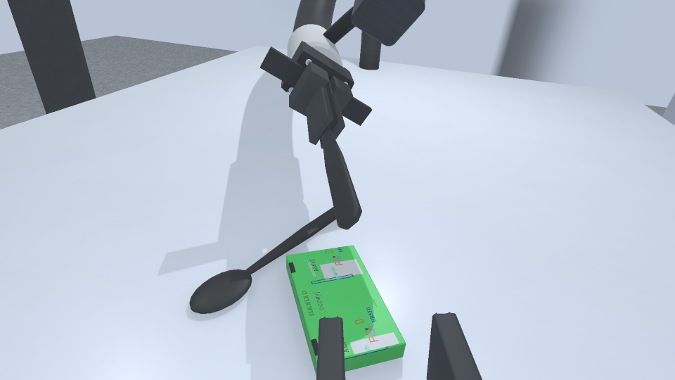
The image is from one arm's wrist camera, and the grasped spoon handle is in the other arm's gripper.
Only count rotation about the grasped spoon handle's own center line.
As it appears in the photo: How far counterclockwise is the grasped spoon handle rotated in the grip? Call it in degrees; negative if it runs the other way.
-15
